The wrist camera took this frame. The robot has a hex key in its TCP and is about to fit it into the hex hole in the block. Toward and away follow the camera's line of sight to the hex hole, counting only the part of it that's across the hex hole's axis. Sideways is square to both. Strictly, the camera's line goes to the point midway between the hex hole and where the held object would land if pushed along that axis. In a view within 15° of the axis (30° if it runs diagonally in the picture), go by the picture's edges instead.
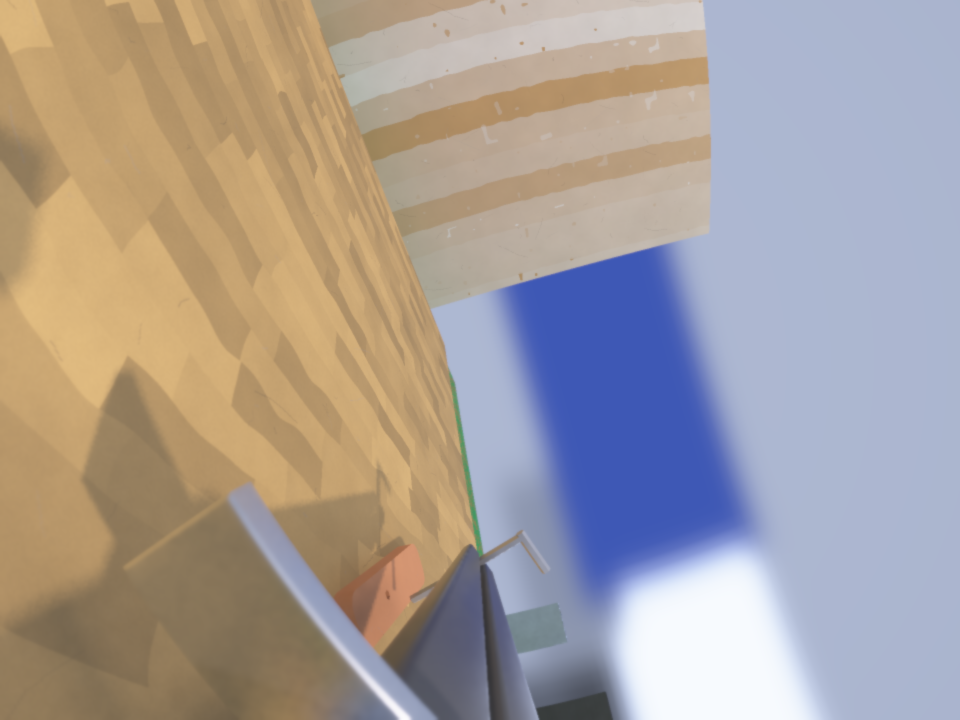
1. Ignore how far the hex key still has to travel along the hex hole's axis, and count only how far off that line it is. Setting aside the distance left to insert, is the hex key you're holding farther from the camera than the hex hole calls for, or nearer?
Farther
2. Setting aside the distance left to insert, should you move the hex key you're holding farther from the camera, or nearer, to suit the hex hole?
Nearer
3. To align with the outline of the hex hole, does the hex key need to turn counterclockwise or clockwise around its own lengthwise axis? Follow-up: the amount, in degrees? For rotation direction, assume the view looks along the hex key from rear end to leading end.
Unclear from this view: probably between 45 deg clockwise and 6 deg counterclockwise. A closer look or another angle would help.
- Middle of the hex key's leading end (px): [411, 599]
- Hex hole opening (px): [387, 594]
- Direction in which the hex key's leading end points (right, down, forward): [-0.84, 0.55, 0.00]
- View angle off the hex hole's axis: 69 deg
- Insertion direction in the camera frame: [-0.96, 0.27, 0.06]
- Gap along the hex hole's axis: 8 mm
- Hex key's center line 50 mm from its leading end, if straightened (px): [538, 572]
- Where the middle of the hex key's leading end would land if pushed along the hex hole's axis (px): [393, 602]
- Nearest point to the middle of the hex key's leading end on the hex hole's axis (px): [406, 591]
